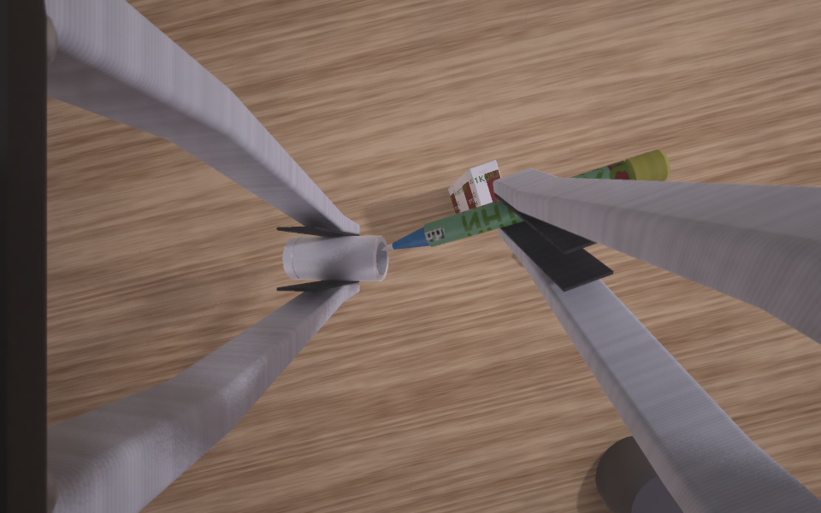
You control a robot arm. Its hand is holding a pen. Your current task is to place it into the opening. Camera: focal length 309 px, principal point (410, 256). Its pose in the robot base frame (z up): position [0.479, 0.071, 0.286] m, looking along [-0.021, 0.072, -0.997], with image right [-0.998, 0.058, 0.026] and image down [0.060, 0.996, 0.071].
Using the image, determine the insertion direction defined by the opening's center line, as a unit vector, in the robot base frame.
[0.97, -0.04, -0.25]
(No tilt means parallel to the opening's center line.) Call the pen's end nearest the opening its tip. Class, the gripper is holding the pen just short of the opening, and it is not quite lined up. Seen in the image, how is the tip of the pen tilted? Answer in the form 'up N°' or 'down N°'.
down 15°
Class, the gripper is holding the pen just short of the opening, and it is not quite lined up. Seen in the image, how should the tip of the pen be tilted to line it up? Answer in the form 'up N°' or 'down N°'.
up 15°
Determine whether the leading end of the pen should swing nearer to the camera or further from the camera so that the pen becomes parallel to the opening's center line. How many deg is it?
nearer, 9°
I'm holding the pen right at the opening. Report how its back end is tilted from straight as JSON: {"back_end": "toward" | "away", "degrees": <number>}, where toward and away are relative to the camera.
{"back_end": "toward", "degrees": 9}
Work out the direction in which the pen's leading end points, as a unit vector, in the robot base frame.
[0.90, 0.23, -0.38]
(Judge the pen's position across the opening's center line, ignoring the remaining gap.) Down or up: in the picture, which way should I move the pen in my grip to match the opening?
down
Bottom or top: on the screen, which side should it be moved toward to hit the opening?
bottom
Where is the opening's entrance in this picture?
(382, 258)
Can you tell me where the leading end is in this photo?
(382, 249)
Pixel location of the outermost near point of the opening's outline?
(376, 258)
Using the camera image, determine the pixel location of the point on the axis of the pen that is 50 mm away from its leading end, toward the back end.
(508, 211)
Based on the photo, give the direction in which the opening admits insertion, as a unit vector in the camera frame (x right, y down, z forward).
[-0.97, 0.00, 0.23]
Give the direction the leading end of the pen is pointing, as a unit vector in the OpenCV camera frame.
[-0.89, 0.25, 0.38]
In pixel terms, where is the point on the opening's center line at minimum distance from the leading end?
(382, 258)
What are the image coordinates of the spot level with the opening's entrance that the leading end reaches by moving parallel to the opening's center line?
(381, 249)
